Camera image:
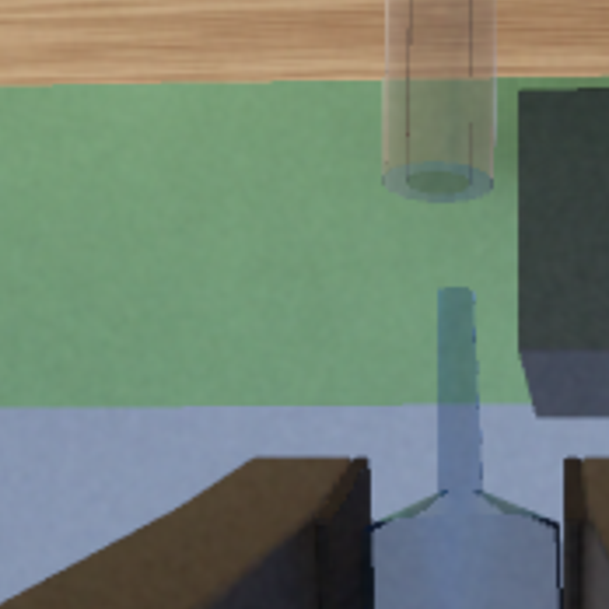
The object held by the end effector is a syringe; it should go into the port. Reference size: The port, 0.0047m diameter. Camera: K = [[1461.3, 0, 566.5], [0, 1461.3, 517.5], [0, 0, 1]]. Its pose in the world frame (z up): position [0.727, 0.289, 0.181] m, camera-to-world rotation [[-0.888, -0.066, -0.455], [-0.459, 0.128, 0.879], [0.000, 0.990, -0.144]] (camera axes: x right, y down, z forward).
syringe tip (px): (455, 292)
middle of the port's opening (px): (438, 182)
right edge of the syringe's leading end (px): (473, 292)
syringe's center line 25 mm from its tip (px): (463, 588)
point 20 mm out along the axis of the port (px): (434, 454)
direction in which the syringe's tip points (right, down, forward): [-0.04, -0.99, 0.14]
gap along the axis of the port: 2.8 mm

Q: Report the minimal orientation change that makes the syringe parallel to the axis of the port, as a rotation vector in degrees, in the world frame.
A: [-1, 2, 0]

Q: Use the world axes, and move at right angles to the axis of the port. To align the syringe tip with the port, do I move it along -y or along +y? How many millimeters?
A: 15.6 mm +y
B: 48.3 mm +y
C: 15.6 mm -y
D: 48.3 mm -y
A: C

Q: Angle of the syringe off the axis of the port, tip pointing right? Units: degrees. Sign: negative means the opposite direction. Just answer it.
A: -2

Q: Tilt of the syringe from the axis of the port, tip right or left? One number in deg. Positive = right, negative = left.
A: -2

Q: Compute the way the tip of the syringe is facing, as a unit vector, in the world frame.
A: [0.03, 0.02, -1.00]

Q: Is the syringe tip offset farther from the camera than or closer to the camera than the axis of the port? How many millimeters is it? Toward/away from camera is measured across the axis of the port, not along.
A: farther, 17.5 mm

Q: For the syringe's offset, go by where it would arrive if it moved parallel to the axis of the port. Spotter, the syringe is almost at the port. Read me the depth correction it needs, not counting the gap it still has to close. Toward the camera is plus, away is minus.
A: +17.5 mm

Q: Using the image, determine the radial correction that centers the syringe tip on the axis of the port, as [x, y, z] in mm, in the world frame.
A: [8.0, -15.6, 0.0]

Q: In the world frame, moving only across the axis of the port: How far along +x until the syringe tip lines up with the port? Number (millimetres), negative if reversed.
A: +8.0
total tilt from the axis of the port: 2°
